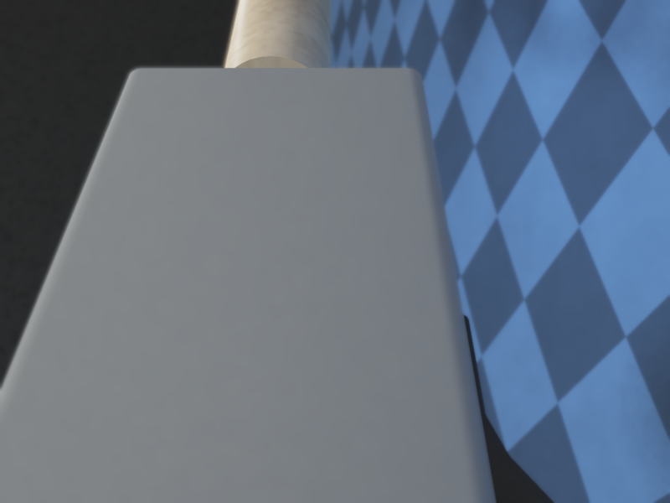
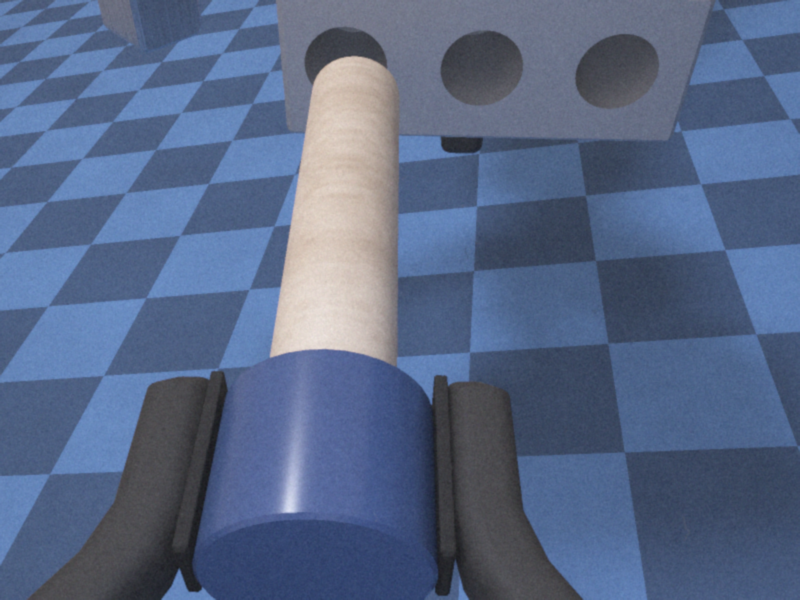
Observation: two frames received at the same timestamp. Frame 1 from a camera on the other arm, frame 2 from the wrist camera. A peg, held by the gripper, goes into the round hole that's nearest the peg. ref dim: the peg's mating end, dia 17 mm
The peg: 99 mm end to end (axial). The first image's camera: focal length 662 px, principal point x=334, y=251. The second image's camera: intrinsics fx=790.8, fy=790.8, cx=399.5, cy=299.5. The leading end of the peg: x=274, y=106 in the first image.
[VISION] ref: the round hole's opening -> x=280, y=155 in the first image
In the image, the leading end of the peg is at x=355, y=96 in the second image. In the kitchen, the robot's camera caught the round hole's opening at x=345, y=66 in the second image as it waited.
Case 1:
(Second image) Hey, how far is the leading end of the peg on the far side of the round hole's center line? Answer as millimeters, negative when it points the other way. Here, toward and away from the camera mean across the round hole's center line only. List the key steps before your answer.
The second image: tip at x=355, y=96, round hole at x=345, y=66
The first image: tip at x=274, y=106, round hole at x=280, y=155
Let g be the gap along the axis, d the offset away from the second image's camera, and s the offset to the right in the second image
s ≈ 2.6 mm
In the second image it looks 5.5 mm out along the axis: 0.48 g + 0.88 d - 0.01 s = 5.5
In the first image it looks -1.6 mm across the axis (right is positive): 0.97 d + 0.23 s = -1.6
Solving: g = 15.7 mm, d = -2.3 mm
Final answer: -2.3
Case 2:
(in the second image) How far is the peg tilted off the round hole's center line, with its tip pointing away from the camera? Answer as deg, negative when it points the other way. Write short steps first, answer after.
If it were straight, the peg would be seen about 31° from end-on
It's seen about 31° from end-on
Its tail end leans 31 - 31 = 0°
Final answer: 0
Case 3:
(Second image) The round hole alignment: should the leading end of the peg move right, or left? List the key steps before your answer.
Tip at x=355, y=96, round hole at x=345, y=66
Gap along the axis ≈ 15.7 mm
Pushed straight in, it lands at x=359, y=57
Its miss has a component of 12.3 px right
Scale that way ≈ 4.77 px/mm
Offset = 12.3 / 4.77 = 2.6 mm
Final answer: Left
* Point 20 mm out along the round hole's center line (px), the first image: x=288, y=75
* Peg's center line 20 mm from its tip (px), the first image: x=281, y=41
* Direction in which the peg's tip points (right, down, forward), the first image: [0.00, 0.72, -0.70]
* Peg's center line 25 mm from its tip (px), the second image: x=349, y=172
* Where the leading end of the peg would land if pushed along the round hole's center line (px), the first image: x=267, y=171
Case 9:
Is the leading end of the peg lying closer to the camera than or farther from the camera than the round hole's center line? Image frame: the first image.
Farther
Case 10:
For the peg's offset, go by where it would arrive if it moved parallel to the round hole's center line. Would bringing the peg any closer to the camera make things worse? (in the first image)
No
